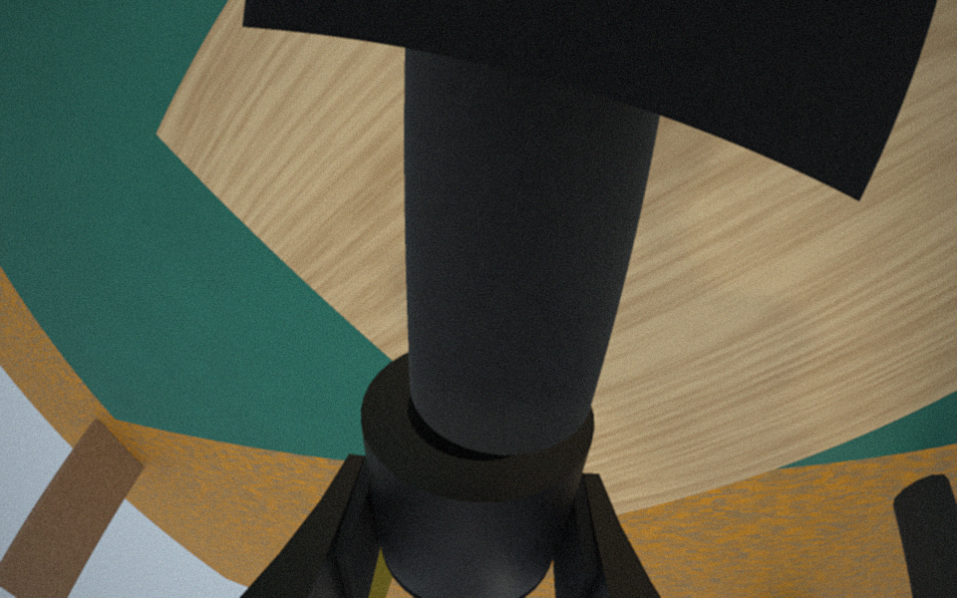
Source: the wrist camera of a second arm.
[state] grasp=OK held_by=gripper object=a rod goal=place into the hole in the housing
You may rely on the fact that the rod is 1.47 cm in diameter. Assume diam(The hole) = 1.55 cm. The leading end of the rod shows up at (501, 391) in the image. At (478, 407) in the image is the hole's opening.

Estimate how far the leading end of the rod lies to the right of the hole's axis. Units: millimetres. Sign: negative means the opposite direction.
1.9
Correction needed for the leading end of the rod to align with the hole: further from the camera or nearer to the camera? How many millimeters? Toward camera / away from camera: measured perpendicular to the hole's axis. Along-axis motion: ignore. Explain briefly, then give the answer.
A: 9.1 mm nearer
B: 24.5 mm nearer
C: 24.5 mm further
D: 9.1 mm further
Tip at (501, 391), hole at (478, 407)
Gap along the axis ≈ 10.5 mm
Pushed straight in, it lands at (491, 472)
Its miss has a component of 64.0 px nearer to the camera
Scale that way ≈ 7.05 px/mm
Offset = 64.0 / 7.05 = 9.1 mm
So: D
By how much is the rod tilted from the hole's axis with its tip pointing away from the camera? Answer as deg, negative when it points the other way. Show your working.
Tip at (501, 391)
20 mm back along its center line: (527, 147)
If it were straight, that would be at (526, 142)
The difference has a component of 4.1 px nearer to the camera
At about 3.51 px/mm, that's 4.1 / 3.51 = 1.2 mm
Its tail end leans asin(1.2 / 20) = 3° that way, so its tip points further from the camera
So: 3
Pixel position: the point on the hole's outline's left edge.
(408, 399)
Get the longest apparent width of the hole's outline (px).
142
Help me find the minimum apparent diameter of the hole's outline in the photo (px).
96
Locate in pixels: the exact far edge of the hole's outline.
(483, 363)
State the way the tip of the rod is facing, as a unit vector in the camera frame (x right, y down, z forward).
[-0.06, 0.83, 0.56]
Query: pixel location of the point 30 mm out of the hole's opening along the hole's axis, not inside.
(500, 123)
